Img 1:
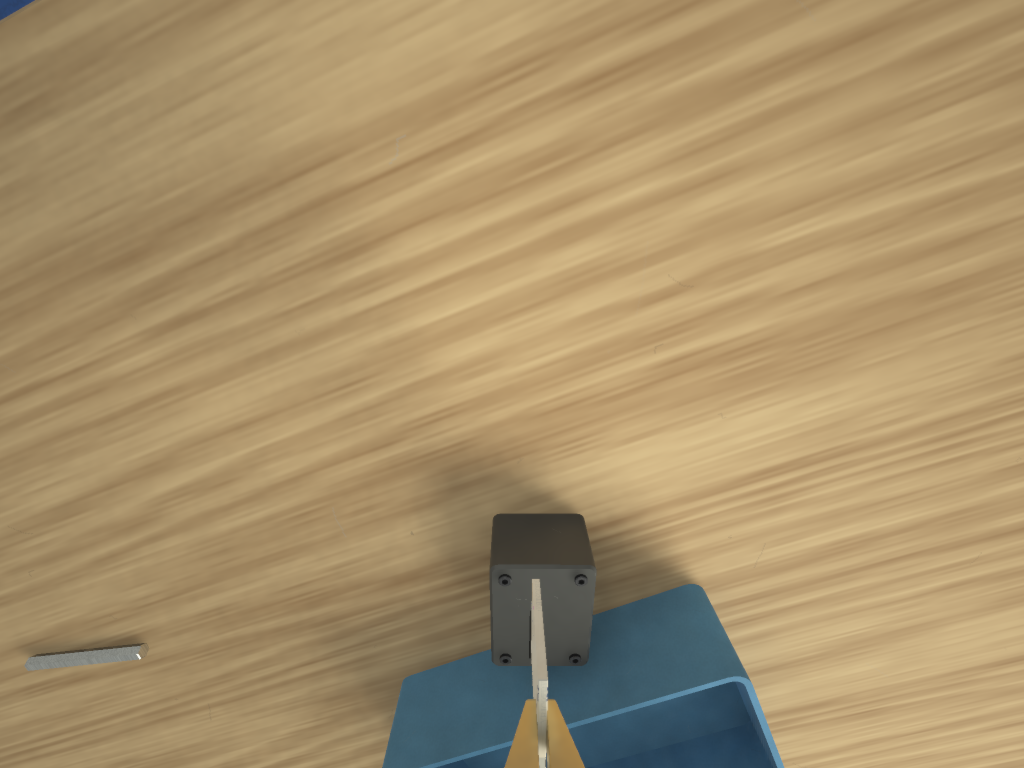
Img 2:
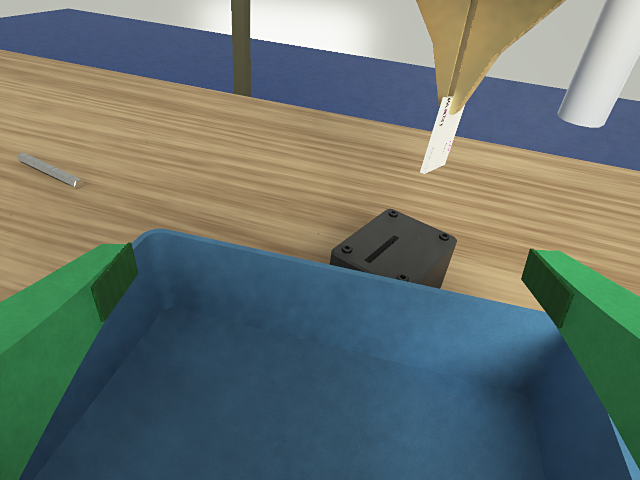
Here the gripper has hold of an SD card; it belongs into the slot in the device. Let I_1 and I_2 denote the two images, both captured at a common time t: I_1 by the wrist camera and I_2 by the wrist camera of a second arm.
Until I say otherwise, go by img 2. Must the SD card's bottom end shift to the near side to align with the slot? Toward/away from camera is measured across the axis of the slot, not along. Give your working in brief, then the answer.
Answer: Img 2: leading end at (432, 168), slot at (382, 248)
Img 1: leading end at (535, 615), slot at (533, 635)
Let g be the gap along the axis, d the offset away from img 2's camera, and s the offset to the right in img 2
s ≈ 12.6 mm
In img 2 it looks 40.4 mm out along the axis: 0.81 g + 0.58 d - 0.03 s = 40.4
In img 1 it looks -5.0 mm out along the axis: 0.78 g - 0.59 d - 0.19 s = -5.0
Solving: g = 24.2 mm, d = 36.5 mm
=> Yes
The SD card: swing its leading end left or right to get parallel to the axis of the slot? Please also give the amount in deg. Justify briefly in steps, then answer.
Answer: Leading end at (432, 168)
20 mm back along its center line: (446, 124)
If it were straight, that would be at (444, 126)
The difference has a component of 2.2 px right
At about 2.4 px/mm, that's 2.2 / 2.4 = 0.9 mm
Its back end leans asin(0.9 / 20) = 3° that way, so its leading end points left
=> Right, 3 deg
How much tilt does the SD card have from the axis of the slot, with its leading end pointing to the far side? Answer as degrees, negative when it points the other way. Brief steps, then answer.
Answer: Leading end at (432, 168)
20 mm back along its center line: (446, 124)
If it were straight, that would be at (444, 126)
The difference has a component of 2.0 px to the far side
At about 0.77 px/mm, that's 2.0 / 0.77 = 2.6 mm
Its back end leans asin(2.6 / 20) = 7° that way, so its leading end points to the near side
=> -7
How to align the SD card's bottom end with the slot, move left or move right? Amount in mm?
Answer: Left, 12.6 mm
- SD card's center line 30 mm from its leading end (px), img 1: (541, 716)
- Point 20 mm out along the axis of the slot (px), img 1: (535, 689)
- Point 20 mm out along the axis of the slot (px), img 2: (391, 208)
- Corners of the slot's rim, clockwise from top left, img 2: (363, 260), (394, 235), (399, 237), (369, 263)
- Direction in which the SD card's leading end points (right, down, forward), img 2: [-0.17, 0.86, 0.49]
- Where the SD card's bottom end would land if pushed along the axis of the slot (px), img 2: (420, 213)
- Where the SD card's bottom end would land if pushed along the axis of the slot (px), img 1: (531, 553)
